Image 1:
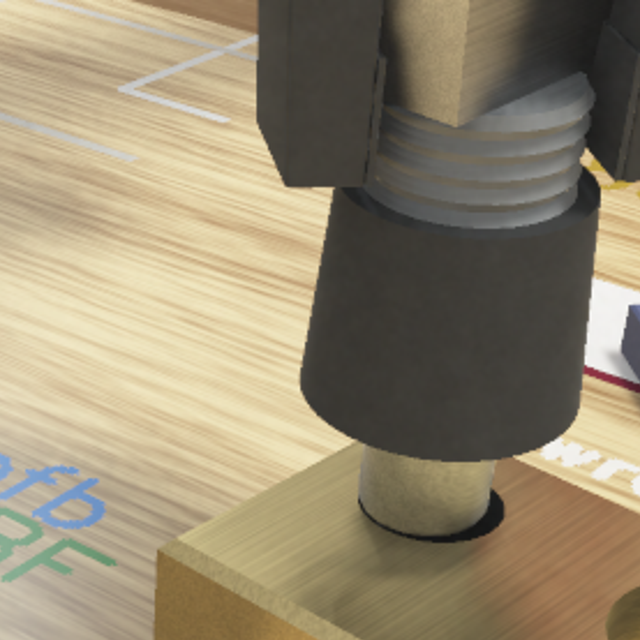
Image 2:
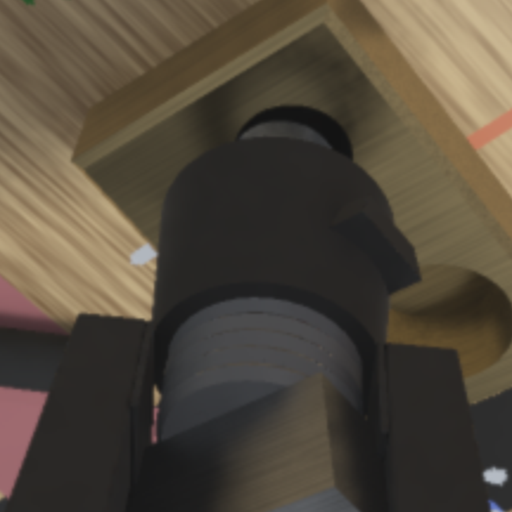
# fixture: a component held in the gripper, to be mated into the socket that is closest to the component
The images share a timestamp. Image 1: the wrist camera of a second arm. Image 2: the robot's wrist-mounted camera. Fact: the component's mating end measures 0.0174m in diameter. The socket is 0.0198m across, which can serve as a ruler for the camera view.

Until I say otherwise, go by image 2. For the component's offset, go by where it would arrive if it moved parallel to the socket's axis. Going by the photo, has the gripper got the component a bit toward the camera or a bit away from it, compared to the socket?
A bit away from the camera, 1 mm.
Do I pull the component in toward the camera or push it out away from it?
Pull it in toward the camera, 1 mm.
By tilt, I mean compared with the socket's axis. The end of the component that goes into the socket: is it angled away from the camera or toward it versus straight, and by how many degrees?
Toward the camera, 3°
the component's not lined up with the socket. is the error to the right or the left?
to the left
